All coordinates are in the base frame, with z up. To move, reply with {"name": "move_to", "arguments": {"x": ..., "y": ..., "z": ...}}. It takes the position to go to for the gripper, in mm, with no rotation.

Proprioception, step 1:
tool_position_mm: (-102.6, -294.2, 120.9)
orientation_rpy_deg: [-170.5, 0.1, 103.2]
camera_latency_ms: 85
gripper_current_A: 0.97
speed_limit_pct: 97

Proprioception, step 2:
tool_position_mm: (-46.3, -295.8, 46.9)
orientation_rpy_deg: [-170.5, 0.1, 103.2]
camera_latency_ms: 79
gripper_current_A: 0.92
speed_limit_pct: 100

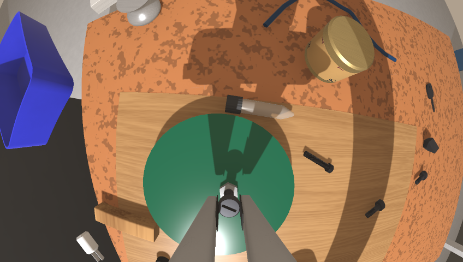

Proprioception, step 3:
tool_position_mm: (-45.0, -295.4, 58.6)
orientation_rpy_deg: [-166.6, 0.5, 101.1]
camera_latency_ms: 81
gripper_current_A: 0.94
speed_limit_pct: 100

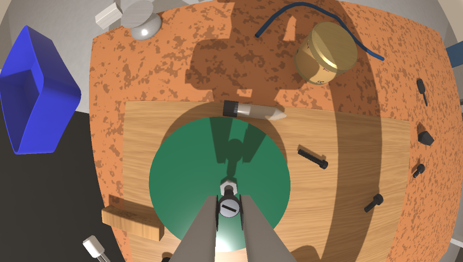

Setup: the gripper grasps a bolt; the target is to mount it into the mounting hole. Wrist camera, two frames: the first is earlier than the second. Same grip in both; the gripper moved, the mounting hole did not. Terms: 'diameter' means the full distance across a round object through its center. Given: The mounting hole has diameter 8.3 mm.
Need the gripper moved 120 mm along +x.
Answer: {"name": "move_to", "arguments": {"x": 75.0, "y": -295.4, "z": 58.6}}

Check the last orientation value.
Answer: [-166.6, 0.5, 101.1]
